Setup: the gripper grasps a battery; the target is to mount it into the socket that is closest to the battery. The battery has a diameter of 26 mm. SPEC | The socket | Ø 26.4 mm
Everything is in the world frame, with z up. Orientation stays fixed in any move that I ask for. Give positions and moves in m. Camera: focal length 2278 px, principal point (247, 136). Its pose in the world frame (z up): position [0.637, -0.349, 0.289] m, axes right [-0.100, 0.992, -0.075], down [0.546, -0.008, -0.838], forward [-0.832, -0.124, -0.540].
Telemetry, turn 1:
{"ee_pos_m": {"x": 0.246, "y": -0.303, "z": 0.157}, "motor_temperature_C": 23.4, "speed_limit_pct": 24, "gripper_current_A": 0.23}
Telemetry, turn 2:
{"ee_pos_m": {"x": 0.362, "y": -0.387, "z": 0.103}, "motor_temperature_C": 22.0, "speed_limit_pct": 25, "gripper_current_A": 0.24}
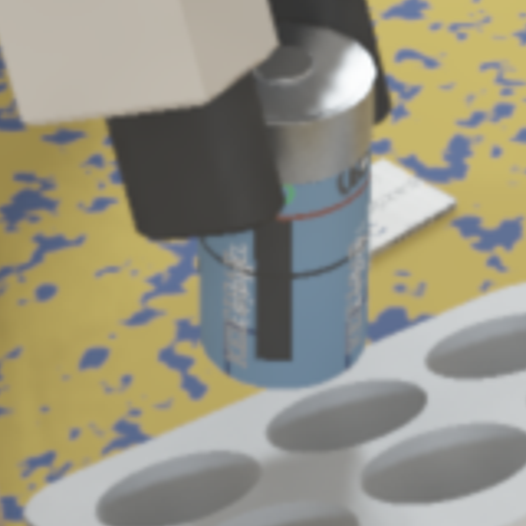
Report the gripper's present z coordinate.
0.103
